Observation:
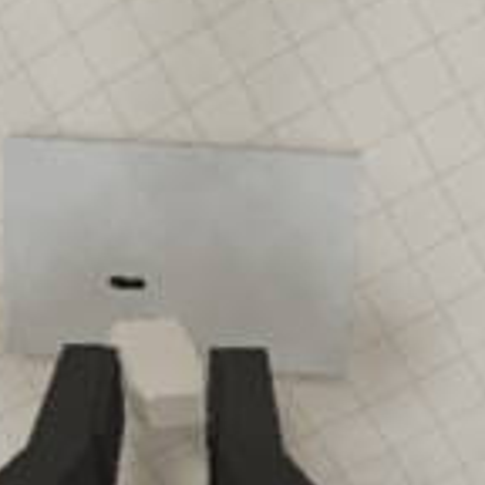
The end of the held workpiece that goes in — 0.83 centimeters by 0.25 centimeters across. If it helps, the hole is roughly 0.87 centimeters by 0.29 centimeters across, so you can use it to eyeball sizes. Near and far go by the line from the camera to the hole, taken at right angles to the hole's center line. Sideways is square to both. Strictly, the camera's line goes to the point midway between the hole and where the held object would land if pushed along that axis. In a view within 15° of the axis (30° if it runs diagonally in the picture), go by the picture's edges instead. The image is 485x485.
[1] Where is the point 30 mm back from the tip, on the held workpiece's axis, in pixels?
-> [169, 392]

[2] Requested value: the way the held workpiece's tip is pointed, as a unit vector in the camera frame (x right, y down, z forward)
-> [-0.35, -0.31, 0.88]

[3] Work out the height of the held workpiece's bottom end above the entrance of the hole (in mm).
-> 22.3 mm

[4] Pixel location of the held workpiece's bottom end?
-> [139, 324]

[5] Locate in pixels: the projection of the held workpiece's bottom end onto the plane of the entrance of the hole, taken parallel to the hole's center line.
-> [157, 290]

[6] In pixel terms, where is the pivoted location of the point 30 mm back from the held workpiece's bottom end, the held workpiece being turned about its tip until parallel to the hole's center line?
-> [108, 384]

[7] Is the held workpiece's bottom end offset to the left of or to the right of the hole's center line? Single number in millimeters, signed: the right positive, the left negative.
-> 6.7

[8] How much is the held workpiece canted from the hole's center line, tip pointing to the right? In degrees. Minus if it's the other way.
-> -19

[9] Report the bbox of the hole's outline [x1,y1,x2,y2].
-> [108, 276, 145, 290]
